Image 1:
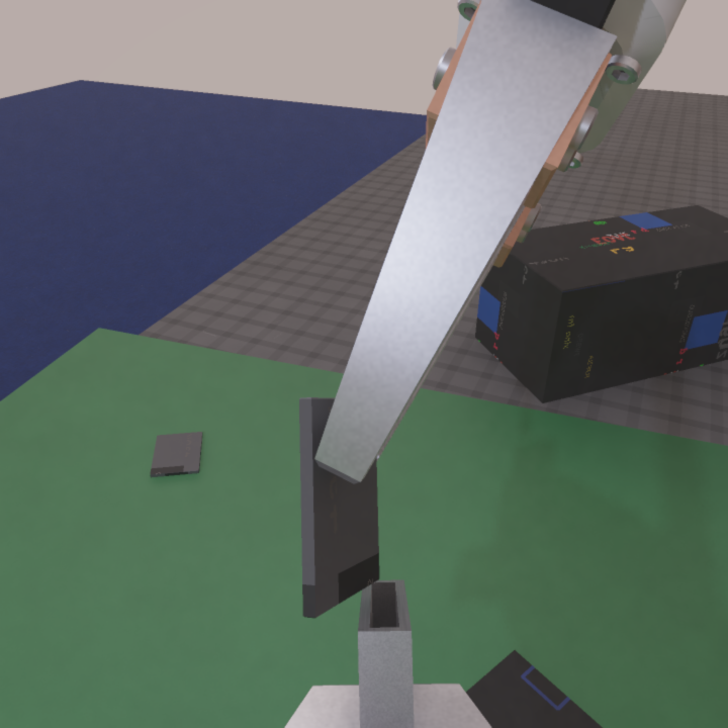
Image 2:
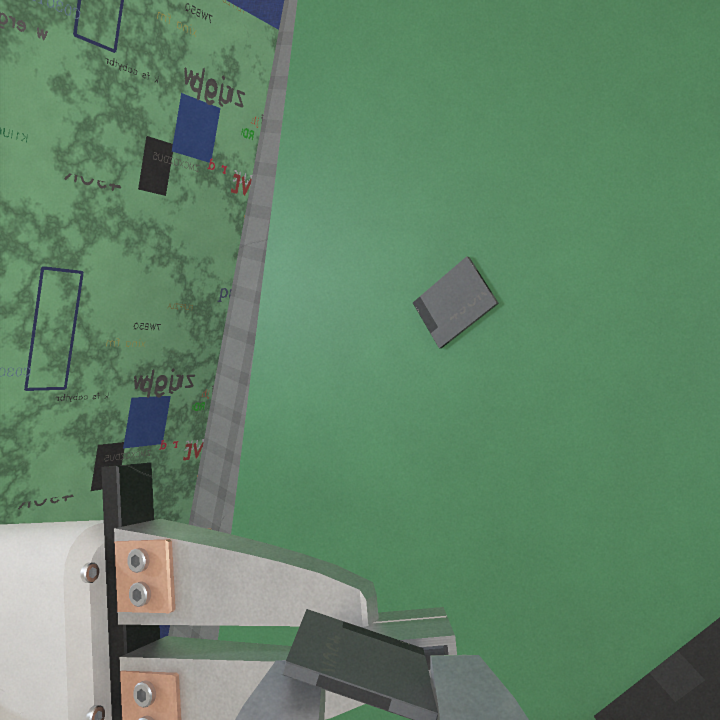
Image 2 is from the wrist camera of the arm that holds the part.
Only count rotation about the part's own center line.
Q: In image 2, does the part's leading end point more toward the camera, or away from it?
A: Away

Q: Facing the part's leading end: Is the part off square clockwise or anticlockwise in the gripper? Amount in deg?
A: Anticlockwise, 20°
